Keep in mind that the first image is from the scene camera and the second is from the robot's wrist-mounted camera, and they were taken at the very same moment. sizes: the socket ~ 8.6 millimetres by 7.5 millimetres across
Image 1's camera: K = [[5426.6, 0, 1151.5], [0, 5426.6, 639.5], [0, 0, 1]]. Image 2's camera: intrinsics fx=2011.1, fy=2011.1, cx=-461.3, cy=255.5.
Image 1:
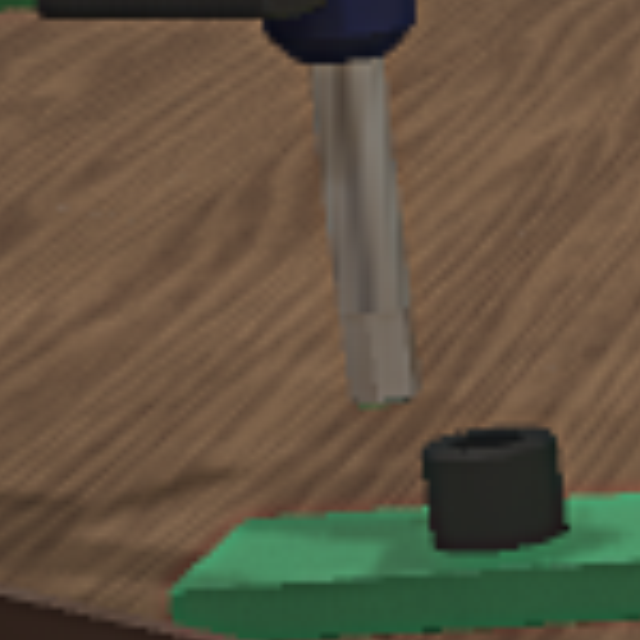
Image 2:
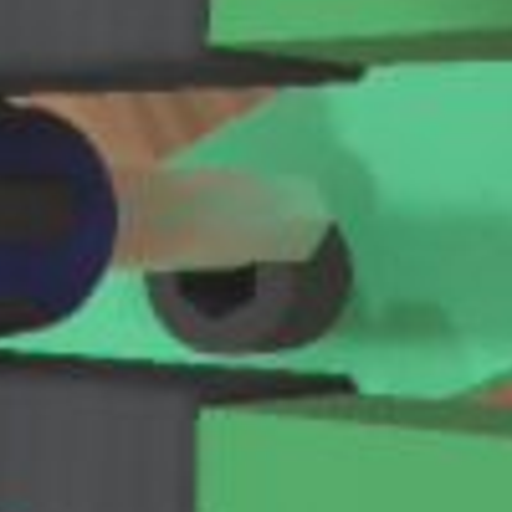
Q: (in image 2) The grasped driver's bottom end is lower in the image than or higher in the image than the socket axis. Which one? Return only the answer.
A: higher
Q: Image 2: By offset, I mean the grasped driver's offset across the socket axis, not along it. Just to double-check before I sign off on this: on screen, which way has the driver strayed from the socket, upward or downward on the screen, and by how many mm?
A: Upward, 4.8 mm
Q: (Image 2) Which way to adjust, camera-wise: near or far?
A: Far.
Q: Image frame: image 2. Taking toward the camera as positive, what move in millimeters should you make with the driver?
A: -9.3 mm
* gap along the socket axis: 5.2 mm
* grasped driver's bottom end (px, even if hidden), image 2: [288, 217]
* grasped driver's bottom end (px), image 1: [386, 399]
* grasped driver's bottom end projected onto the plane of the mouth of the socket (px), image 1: [392, 447]
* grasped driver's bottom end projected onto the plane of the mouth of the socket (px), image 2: [318, 218]
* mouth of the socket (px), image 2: [216, 272]
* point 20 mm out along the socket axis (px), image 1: [465, 256]
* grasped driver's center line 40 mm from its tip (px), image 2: [12, 219]
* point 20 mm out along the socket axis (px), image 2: [91, 273]
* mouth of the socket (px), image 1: [488, 440]
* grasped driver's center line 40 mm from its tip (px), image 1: [340, 26]
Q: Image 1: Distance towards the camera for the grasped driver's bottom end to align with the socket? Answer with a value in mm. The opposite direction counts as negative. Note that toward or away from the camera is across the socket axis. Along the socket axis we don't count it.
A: +2.6
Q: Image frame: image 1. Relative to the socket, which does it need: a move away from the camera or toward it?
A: toward
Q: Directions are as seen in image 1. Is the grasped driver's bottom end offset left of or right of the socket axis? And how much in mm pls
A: left, 10.1 mm
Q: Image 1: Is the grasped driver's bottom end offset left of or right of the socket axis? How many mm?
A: left, 10.1 mm
